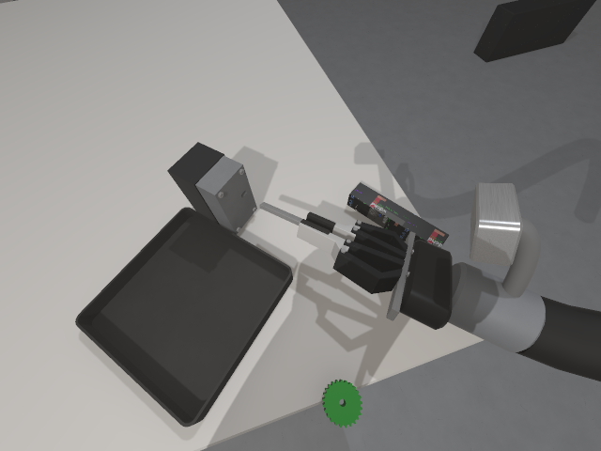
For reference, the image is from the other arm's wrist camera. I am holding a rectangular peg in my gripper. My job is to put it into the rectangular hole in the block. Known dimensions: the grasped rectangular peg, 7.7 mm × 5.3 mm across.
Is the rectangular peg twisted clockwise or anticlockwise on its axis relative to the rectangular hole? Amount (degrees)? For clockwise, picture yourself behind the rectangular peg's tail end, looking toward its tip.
Unclear from this view: somewhere between 85° clockwise and 17° clockwise. I'd look again from closer, or from another side.
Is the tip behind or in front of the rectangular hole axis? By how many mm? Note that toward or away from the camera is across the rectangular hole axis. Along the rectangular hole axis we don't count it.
Unclear from this view: somewhere between 4.0 mm in front and 6.0 mm behind. I'd look again from closer, or from another side.
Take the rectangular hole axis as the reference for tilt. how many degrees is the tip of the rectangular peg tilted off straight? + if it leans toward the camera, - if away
-7°
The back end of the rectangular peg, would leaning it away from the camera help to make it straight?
Yes
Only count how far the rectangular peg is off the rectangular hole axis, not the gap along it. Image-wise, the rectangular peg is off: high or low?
Low
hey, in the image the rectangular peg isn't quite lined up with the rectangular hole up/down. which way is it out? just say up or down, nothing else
down
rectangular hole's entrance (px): (243, 194)
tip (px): (261, 205)
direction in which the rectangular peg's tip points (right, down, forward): [-0.83, -0.38, 0.40]
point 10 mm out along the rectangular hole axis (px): (250, 197)
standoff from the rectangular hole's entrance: 25.1 mm
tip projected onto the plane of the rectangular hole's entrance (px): (244, 196)
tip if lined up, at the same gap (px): (261, 203)
